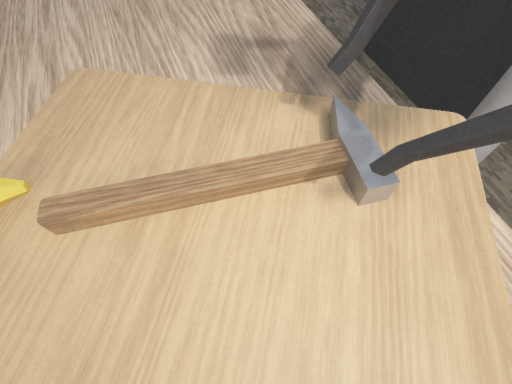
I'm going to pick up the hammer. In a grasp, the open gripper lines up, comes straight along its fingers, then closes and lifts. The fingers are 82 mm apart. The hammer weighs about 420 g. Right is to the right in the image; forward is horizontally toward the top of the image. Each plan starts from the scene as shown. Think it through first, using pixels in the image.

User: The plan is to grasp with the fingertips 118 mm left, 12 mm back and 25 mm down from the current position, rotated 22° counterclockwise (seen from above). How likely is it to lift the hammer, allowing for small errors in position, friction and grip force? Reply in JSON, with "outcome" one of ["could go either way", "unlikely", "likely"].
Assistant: Open fingertips: [152, 118] and [197, 201]
Their height above the table: 43 mm
Way in: clear.
Between the pads: nothing. They close 25 mm short of it.
Answer: {"outcome": "unlikely"}

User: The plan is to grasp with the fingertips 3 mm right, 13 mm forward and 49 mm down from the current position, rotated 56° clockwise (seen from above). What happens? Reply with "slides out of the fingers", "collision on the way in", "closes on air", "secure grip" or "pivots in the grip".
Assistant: Open fingertips: [300, 177] and [369, 122]
Their height above the table: 19 mm
Way in: clear.
The fingers overlap it by 12 mm from their tips.
They meet a corner or a slope.
That's too steep for friction to hold.
Answer: slides out of the fingers
